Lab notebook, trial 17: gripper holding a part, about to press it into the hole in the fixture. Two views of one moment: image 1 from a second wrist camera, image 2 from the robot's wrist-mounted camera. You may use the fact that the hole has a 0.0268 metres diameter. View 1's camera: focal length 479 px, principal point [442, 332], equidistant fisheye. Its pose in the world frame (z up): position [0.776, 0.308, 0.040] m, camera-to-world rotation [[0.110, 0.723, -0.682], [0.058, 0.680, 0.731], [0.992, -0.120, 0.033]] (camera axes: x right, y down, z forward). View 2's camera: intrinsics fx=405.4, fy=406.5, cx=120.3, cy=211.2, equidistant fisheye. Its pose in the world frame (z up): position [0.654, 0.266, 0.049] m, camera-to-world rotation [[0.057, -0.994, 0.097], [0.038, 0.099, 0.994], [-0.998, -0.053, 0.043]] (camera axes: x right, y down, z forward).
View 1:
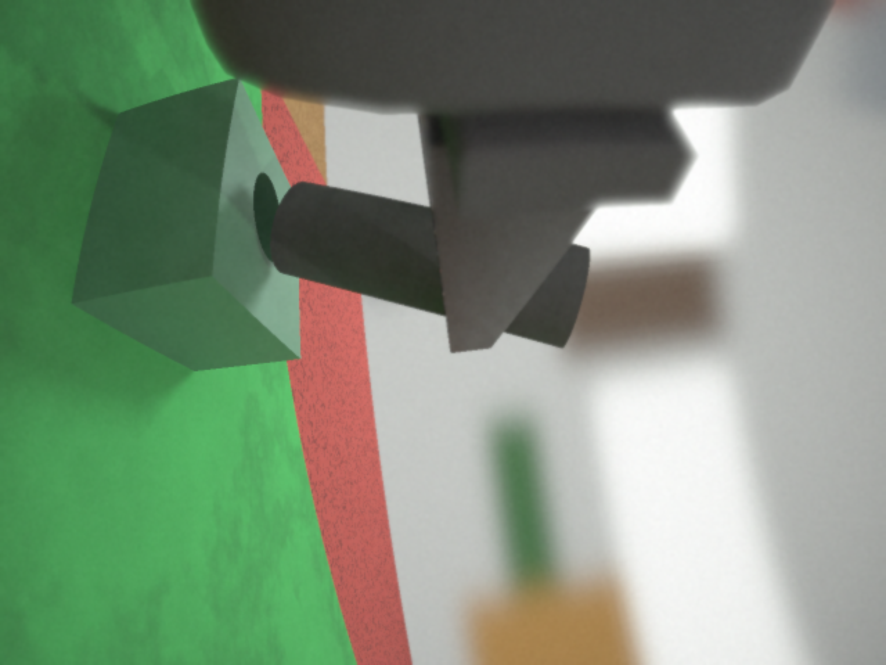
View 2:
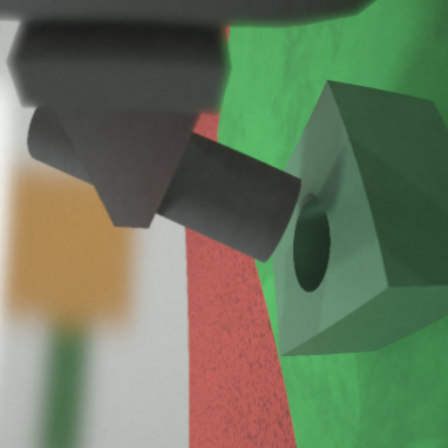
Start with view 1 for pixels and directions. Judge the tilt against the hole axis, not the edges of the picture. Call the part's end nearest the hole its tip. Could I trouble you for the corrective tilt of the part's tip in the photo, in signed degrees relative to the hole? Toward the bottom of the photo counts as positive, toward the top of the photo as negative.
+19°
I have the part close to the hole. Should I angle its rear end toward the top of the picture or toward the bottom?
Top
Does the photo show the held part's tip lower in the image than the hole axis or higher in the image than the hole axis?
Lower
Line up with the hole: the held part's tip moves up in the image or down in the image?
Up
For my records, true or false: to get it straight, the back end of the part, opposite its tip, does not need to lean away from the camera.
False
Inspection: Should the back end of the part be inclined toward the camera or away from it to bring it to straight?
The back end should be inclined 15° away from the camera.
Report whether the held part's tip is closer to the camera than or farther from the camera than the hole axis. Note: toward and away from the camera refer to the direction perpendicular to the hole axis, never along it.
Closer
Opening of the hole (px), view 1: [269, 217]
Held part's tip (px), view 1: [295, 228]
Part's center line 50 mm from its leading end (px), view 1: [471, 269]
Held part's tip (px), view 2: [281, 220]
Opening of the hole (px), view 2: [309, 245]
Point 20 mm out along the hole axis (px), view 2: [245, 243]
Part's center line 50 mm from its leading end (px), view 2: [126, 152]
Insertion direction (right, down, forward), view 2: [1.00, 0.05, -0.04]
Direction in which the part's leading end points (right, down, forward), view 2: [0.89, 0.41, -0.22]
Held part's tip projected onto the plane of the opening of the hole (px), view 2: [309, 222]
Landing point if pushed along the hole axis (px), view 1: [265, 232]
